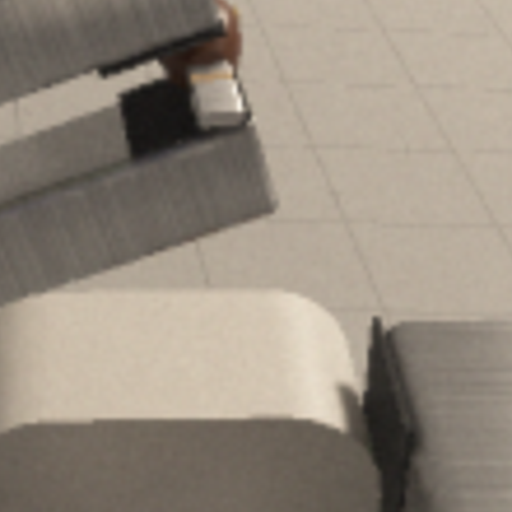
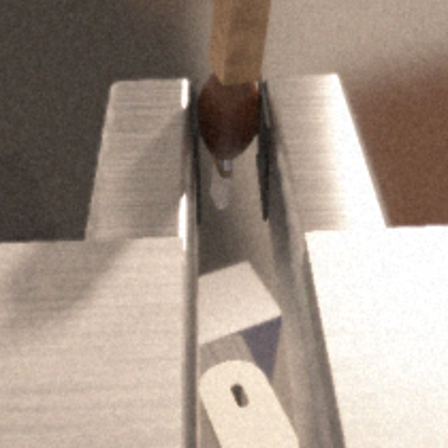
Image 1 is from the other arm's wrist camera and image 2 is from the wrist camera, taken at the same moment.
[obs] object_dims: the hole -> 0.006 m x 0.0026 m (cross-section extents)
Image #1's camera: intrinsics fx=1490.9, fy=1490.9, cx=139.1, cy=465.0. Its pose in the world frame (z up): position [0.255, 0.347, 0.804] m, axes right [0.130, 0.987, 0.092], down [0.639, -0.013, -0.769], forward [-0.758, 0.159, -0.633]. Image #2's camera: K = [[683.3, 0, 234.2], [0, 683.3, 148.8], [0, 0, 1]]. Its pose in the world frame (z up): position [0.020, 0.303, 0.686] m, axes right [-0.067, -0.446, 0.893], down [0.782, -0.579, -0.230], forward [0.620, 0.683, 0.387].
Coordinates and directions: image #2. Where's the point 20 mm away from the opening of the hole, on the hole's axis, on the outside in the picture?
(237, 333)
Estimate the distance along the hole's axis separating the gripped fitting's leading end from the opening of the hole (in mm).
52.8 mm
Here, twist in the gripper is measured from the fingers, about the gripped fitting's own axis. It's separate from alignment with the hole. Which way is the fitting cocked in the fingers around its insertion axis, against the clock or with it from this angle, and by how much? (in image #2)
Against the clock, 16.6°
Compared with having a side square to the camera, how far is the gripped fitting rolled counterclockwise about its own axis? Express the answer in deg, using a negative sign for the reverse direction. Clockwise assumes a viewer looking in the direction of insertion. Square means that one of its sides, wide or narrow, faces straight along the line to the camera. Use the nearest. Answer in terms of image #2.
22.8
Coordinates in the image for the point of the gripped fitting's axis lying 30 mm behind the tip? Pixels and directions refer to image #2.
(235, 53)
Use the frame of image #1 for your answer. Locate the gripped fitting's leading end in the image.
(221, 118)
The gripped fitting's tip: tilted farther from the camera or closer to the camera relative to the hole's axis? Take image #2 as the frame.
Farther
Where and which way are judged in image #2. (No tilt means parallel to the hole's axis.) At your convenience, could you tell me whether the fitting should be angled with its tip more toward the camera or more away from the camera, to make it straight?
Toward
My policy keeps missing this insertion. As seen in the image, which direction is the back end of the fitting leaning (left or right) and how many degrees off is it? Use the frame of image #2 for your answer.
Right, 7.2 degrees
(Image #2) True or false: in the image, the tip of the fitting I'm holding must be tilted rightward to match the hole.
True
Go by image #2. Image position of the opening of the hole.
(239, 395)
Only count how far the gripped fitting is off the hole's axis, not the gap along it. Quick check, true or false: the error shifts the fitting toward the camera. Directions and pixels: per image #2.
False
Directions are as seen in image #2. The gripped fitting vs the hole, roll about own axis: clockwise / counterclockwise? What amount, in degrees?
Clockwise, 1.7 degrees
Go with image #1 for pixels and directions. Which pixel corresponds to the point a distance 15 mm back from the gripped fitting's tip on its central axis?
(202, 55)
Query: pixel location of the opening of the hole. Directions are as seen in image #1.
(226, 364)
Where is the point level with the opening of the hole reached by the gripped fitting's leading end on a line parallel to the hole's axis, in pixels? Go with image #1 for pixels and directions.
(263, 378)
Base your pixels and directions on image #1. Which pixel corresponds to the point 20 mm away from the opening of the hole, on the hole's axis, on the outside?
(211, 248)
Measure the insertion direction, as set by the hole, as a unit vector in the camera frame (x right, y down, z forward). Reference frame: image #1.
[0.02, 0.60, -0.80]
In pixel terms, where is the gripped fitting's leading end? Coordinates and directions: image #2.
(218, 200)
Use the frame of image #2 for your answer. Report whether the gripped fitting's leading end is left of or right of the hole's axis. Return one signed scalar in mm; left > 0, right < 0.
2.5
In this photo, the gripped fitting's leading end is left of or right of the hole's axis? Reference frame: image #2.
Left
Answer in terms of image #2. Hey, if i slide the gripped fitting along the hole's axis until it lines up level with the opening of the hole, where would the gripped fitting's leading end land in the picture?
(227, 386)
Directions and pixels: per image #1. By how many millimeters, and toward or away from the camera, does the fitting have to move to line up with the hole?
2.0 mm toward the camera.
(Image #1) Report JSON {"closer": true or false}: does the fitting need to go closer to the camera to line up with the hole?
{"closer": true}
